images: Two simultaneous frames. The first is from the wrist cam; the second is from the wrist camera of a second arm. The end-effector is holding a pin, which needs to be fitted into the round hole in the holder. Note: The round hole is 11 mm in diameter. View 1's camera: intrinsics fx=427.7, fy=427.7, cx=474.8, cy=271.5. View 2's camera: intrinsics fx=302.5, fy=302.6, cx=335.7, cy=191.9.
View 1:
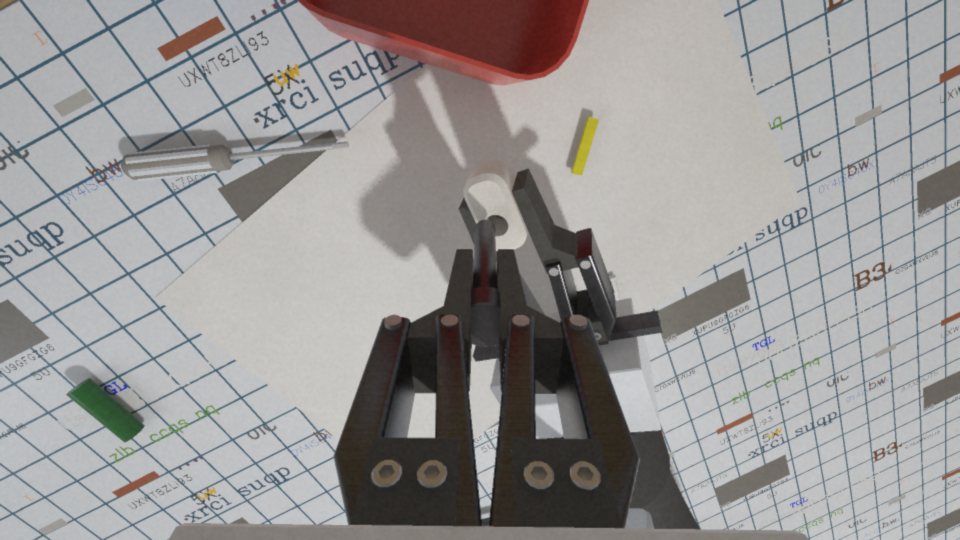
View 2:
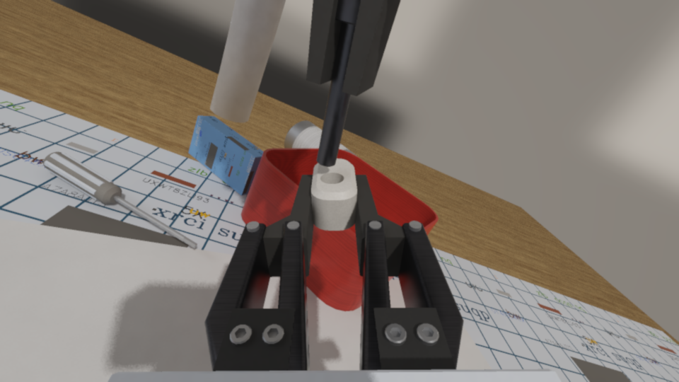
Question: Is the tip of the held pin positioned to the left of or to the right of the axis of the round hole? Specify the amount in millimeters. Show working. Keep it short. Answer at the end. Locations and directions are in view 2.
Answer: Tip at [326, 162], round hole at [332, 178]
Gap along the axis ≈ 6.4 mm
Pushed straight in, it lands at [326, 174]
Its miss has a component of 5.9 px left
Scale that way ≈ 2.16 px/mm
Offset = 5.9 / 2.16 = 2.7 mm
Final answer: left, 2.7 mm

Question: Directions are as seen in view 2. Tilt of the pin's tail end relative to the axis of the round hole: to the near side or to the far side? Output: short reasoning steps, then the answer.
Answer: If it were straight, the pin would be seen about 65° from end-on
It's seen about 62° from end-on
Its tail end leans 65 - 62 = 3° to the near side, so its tip points to the far side
Final answer: near side

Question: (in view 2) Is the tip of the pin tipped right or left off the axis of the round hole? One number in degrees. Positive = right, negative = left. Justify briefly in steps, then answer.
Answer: Tip at [326, 162]
50 mm back along its center line: [350, 43]
If it were straight, that would be at [323, 40]
The difference has a component of 26.0 px right
At about 2.71 px/mm, that's 26.0 / 2.71 = 9.6 mm
Its tail end leans asin(9.6 / 50) = 11° that way, so its tip points left
Final answer: -11

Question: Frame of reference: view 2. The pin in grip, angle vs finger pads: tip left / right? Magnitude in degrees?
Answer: 0 deg

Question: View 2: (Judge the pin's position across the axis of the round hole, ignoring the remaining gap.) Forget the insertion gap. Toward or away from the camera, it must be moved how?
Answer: Toward the camera
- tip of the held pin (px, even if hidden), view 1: [485, 228]
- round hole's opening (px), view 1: [496, 225]
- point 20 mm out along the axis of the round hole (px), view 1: [487, 248]
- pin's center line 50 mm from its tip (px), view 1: [485, 296]
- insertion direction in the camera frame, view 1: [0.21, -0.56, 0.80]
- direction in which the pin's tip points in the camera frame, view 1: [0.02, -0.54, 0.84]
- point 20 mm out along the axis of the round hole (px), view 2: [331, 136]
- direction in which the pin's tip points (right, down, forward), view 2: [-0.19, 0.82, 0.54]
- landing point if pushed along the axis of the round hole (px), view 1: [487, 221]

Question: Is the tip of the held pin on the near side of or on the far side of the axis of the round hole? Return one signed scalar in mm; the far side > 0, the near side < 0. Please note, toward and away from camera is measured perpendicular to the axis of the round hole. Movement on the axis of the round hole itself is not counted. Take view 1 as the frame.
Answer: -0.6
